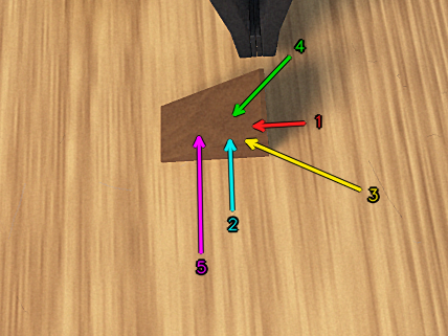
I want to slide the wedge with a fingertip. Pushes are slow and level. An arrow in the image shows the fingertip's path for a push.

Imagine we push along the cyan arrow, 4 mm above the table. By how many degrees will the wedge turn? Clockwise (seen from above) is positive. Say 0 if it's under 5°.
0
